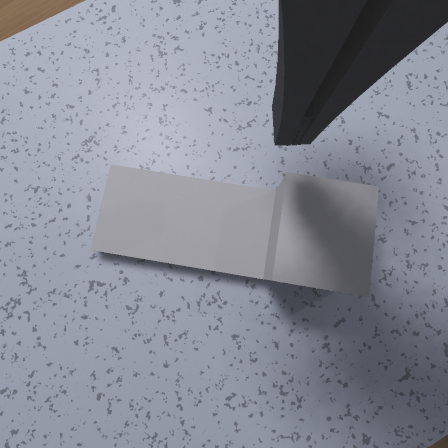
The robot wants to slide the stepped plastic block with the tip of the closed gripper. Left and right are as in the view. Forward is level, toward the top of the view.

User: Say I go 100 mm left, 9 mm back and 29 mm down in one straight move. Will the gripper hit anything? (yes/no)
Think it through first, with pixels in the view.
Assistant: Path of the gripper's tip: (290, 126) to (84, 170)
Height above the table: 84 mm to 56 mm
Nothing is in the way.
Answer: no
